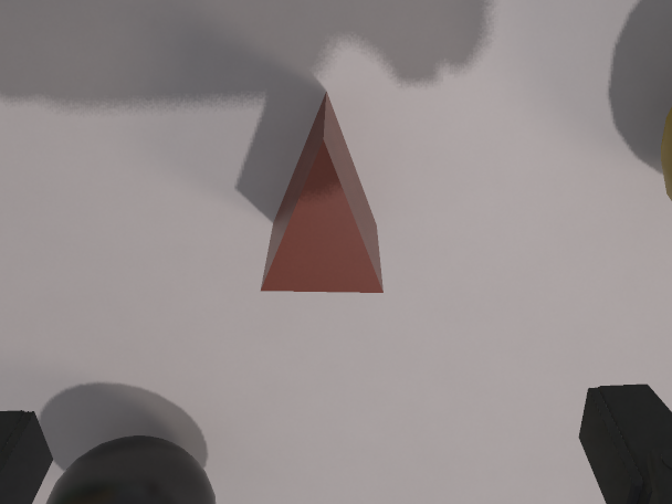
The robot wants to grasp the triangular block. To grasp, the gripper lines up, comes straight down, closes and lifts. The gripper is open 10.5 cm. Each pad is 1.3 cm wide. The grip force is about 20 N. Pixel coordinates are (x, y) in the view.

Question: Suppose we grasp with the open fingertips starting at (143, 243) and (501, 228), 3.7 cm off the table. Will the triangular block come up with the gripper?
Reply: Yes
